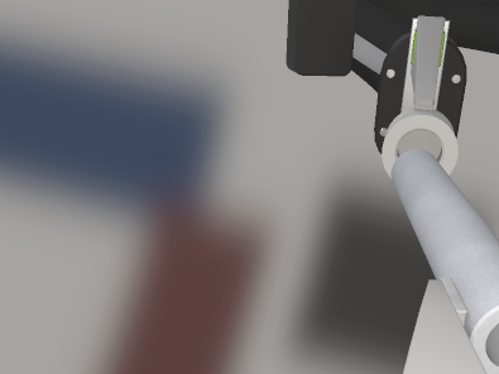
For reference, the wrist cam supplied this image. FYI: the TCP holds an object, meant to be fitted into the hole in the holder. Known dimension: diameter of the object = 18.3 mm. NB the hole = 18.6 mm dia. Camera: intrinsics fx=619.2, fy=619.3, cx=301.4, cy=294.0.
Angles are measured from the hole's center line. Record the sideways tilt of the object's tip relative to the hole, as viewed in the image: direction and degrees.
Left, 9°
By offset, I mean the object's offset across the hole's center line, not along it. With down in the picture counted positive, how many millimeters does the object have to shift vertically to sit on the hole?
-1.8 mm
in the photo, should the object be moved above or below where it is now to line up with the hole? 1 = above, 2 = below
1
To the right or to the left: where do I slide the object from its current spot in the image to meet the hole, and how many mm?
To the right, 1.5 mm
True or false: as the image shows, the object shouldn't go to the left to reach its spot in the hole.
True
